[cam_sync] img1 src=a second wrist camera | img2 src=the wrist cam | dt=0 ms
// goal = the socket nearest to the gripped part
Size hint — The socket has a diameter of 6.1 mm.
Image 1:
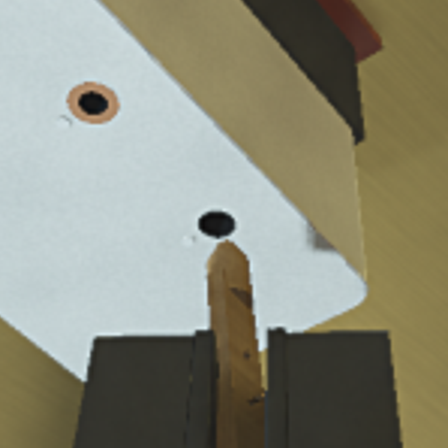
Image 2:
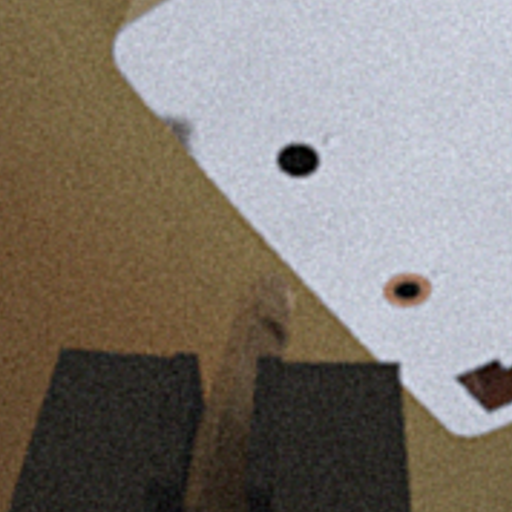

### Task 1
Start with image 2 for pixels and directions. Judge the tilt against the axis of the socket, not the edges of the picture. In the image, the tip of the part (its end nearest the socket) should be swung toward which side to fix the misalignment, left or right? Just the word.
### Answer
left
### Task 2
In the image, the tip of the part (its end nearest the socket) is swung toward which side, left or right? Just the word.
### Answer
right
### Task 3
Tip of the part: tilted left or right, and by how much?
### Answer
Right by 6°
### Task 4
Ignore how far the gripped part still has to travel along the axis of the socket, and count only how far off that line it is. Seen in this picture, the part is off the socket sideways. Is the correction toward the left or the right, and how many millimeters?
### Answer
Toward the right, 1.8 mm
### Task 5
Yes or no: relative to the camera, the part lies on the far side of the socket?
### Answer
Yes
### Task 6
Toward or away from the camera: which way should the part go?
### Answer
Toward the camera
